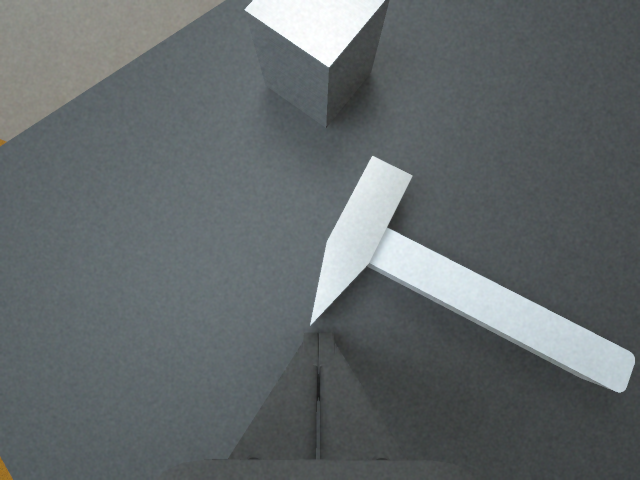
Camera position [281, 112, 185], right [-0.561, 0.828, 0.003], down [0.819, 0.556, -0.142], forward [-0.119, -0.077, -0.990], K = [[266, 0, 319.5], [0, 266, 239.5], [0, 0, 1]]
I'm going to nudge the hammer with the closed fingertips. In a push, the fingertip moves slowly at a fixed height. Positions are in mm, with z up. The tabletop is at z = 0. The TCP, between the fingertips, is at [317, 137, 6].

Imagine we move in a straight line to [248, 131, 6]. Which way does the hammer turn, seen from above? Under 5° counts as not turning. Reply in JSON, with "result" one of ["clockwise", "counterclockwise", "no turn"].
{"result": "no turn"}

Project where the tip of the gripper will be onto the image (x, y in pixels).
[369, 252]
